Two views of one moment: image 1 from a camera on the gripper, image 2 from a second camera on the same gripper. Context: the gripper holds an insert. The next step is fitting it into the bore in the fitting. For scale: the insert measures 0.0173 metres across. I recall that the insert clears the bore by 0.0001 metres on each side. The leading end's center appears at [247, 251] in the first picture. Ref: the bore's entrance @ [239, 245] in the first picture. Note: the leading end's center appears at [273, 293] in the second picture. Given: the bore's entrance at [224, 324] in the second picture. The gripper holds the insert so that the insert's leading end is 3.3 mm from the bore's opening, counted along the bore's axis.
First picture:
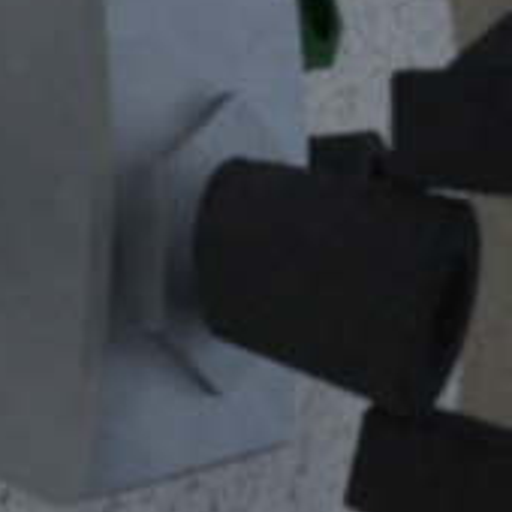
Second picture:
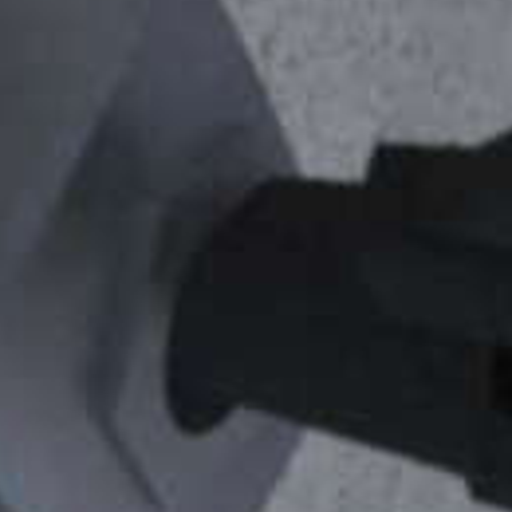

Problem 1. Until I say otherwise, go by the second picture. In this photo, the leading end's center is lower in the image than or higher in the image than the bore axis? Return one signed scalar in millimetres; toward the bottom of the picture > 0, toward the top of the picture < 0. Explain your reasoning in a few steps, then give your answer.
Leading end at [273, 293], bore at [224, 324]
Gap along the axis ≈ 3.3 mm
Pushed straight in, it lands at [240, 284]
Its miss has a component of 42.5 px toward the top of the picture
Scale that way ≈ 13.36 px/mm
Offset = 42.5 / 13.36 = 3.2 mm
Answer: -3.2
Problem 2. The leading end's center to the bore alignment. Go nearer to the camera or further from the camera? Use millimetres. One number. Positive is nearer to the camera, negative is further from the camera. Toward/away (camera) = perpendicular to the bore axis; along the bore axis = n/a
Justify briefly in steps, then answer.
The second picture: leading end at [273, 293], bore at [224, 324]
The first picture: leading end at [247, 251], bore at [239, 245]
Let g be the gap along the axis, d the offset away from the second picture's camera, and s the offset downward in the second picture
s ≈ -3.2 mm
In the second picture it looks 3.4 mm out along the axis: 0.87 g + 0.49 d + 0.01 s = 3.4
In the first picture it looks 0.6 mm across the axis (down is positive): -0.88 d - 0.47 s = 0.6
Solving: g = 3.4 mm, d = 1.0 mm
Answer: 1.0
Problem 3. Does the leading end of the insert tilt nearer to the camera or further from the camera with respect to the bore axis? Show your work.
If it were straight, the insert would be seen about 62° from end-on
It's seen about 53° from end-on
Its tail end leans 62 - 53 = 9° nearer to the camera, so its leading end points further from the camera
Answer: further
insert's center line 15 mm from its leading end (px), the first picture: [370, 287]
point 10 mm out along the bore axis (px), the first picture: [316, 247]
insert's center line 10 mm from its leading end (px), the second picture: [369, 311]
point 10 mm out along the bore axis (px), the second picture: [325, 355]
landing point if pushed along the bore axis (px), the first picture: [222, 251]
